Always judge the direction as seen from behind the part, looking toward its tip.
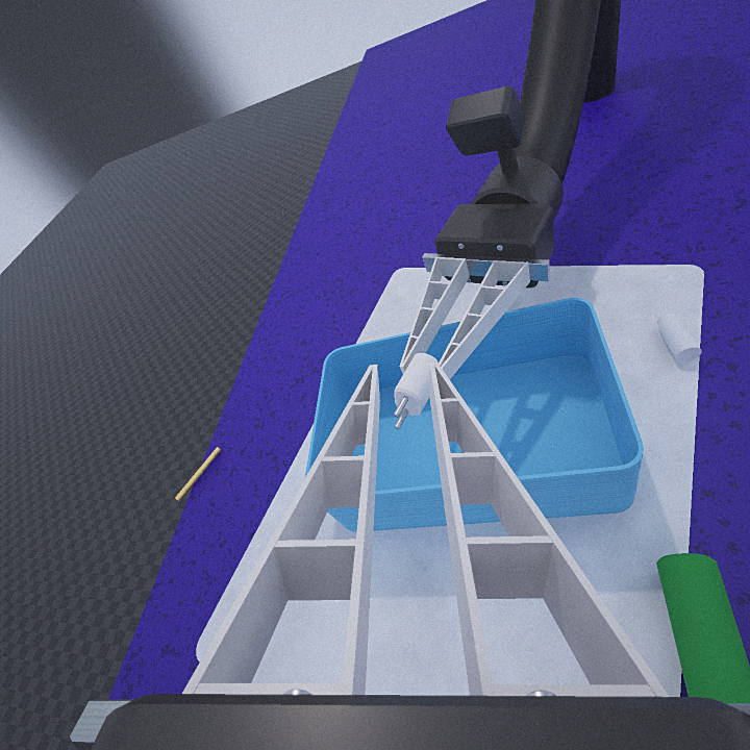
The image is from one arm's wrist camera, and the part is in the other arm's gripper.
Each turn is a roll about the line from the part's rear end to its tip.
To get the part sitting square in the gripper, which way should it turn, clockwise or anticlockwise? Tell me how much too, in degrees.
clockwise, 17.2°
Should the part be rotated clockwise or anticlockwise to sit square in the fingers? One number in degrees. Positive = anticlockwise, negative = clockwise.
-17.2
